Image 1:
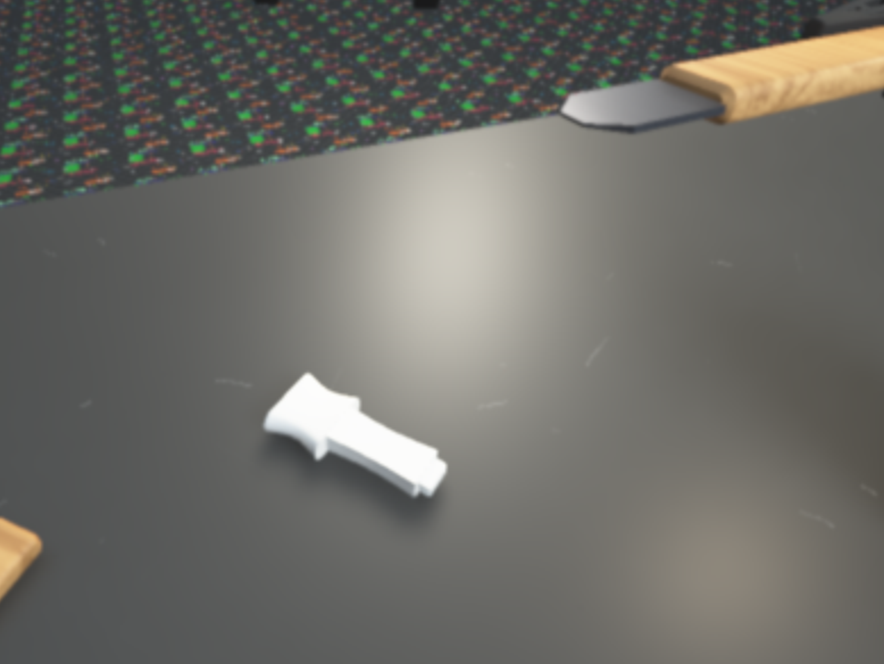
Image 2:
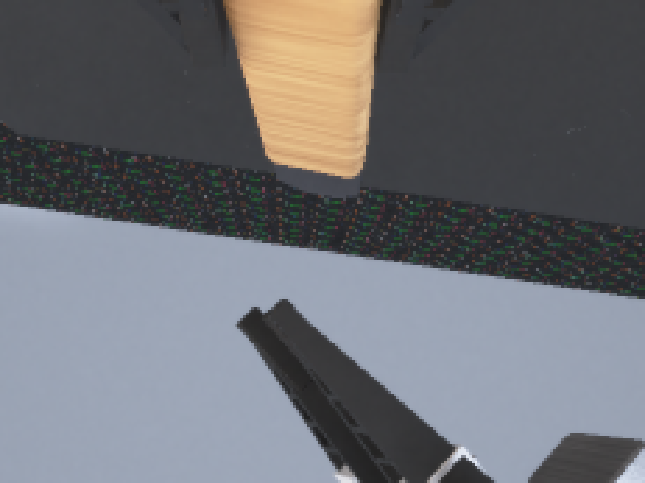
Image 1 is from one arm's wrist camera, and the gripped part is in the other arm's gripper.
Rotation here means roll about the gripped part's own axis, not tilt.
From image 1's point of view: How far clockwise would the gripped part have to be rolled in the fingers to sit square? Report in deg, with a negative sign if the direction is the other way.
+11.2
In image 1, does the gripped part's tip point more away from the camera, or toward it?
Toward
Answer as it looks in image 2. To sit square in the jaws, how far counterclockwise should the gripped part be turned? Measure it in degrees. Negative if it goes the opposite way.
+11.2
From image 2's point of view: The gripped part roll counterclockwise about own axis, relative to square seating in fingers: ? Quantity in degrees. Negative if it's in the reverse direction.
-11.2
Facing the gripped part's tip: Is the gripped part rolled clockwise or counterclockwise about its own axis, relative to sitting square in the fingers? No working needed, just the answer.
Counterclockwise
